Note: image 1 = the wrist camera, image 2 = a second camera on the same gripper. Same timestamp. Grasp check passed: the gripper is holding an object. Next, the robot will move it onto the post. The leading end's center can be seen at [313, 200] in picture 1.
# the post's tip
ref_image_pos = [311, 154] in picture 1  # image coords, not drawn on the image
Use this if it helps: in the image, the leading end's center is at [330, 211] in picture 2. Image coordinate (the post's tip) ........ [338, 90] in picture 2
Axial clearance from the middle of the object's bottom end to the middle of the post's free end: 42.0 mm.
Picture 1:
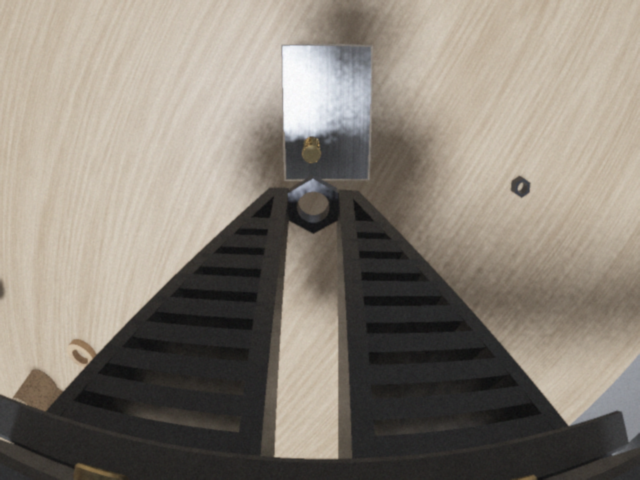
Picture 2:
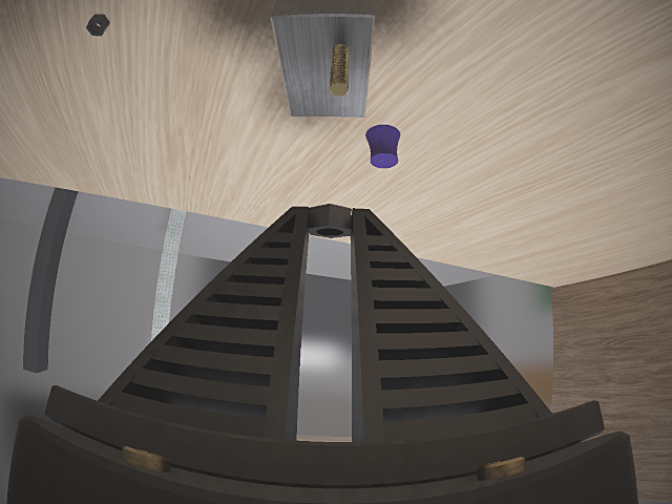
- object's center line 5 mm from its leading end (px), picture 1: [313, 207]
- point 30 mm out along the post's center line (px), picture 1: [311, 178]
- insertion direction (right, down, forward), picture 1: [-0.02, -0.43, 0.90]
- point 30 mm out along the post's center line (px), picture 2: [334, 171]
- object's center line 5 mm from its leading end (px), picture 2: [329, 231]
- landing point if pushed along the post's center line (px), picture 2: [337, 86]
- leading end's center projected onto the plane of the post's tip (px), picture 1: [313, 158]
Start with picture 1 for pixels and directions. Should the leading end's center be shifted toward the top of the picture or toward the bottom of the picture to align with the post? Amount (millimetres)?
up, 1 mm
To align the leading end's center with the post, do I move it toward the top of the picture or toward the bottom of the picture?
up
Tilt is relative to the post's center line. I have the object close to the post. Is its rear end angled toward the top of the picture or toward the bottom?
Top
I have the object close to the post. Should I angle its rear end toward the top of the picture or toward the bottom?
Bottom
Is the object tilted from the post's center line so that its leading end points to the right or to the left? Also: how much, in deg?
right, 0.6°
